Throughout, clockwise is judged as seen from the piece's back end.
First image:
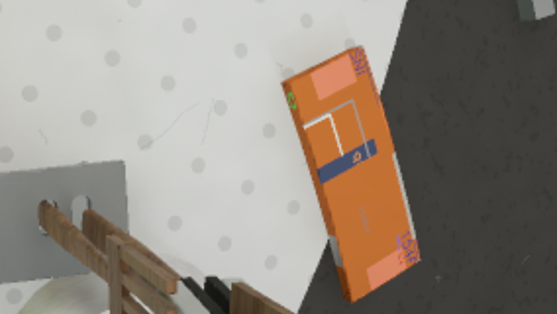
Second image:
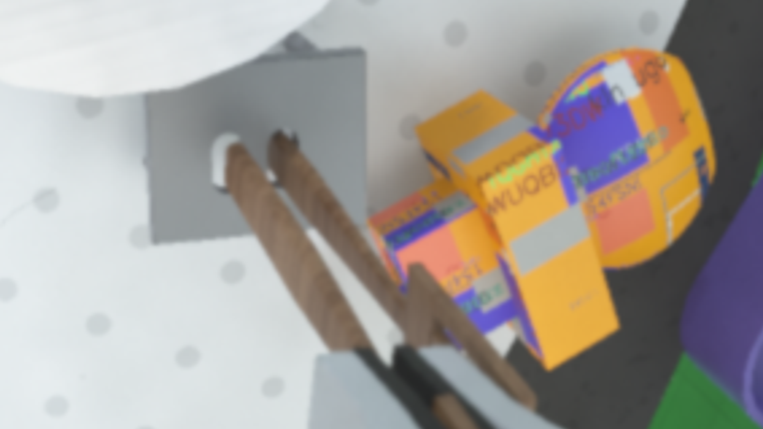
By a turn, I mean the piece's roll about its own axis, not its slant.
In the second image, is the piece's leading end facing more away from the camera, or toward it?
away
